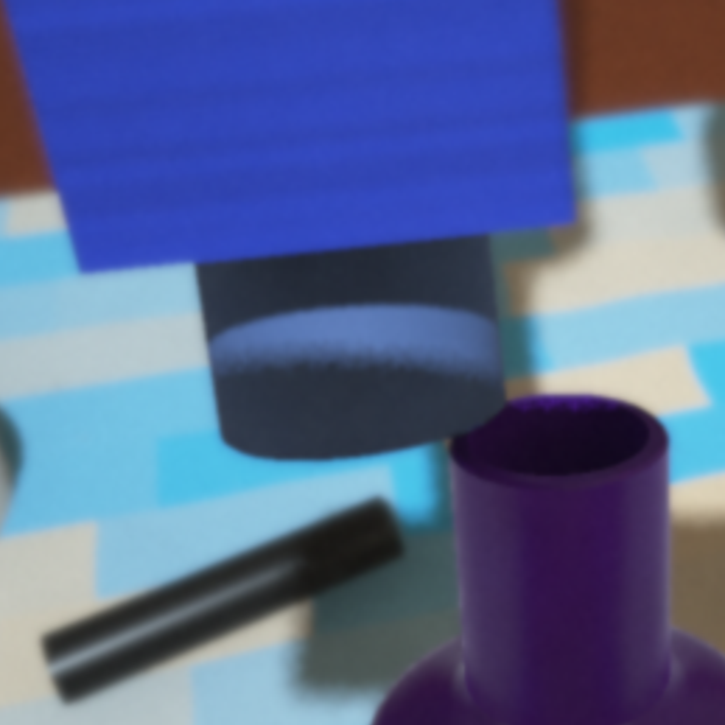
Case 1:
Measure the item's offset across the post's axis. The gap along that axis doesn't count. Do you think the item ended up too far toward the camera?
No
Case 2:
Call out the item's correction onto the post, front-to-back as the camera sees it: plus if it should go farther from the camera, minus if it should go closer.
-1 mm
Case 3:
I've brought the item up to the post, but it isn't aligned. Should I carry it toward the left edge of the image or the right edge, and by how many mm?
The right edge, 10 mm
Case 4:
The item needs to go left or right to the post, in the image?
Right
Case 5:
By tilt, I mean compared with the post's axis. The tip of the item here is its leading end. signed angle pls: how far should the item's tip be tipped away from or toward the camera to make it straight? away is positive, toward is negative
+8°
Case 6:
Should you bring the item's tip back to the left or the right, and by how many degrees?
The left, 2°
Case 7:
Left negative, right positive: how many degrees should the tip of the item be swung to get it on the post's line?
-2°
